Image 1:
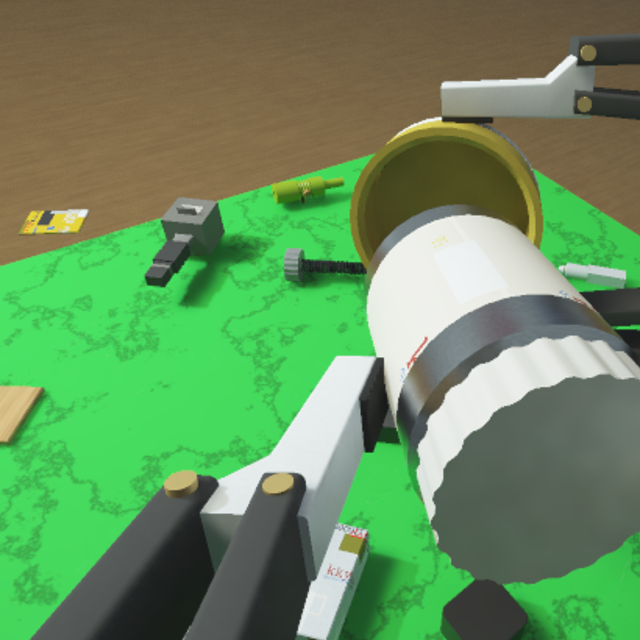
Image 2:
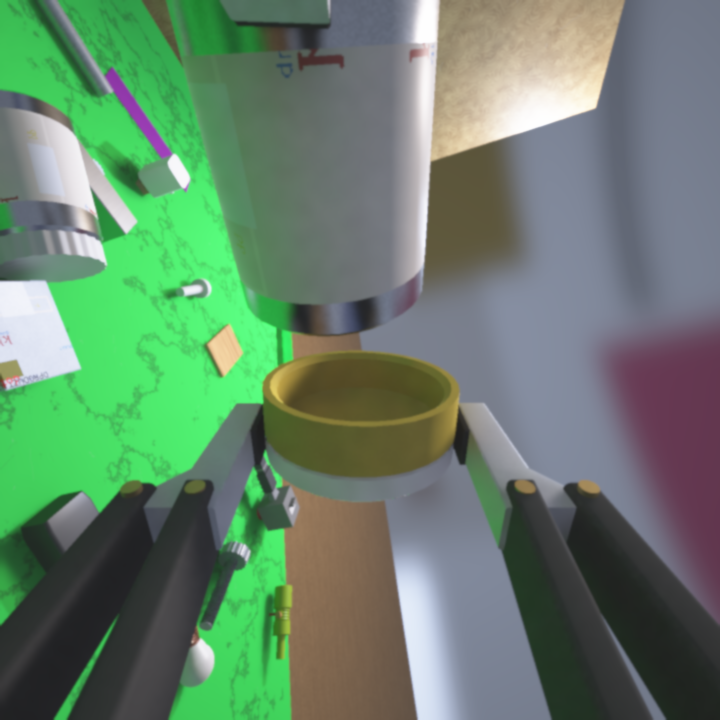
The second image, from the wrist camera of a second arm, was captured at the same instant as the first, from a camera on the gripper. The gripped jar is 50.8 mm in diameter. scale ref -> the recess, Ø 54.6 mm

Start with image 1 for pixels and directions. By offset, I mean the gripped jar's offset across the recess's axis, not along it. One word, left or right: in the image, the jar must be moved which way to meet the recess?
left
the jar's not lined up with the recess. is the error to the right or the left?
to the right
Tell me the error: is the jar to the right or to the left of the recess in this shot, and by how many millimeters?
To the right, 7.1 millimeters
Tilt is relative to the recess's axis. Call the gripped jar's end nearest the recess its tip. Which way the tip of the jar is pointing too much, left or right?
It points too much to the left.
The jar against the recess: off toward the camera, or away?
away
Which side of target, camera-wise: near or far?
Far.
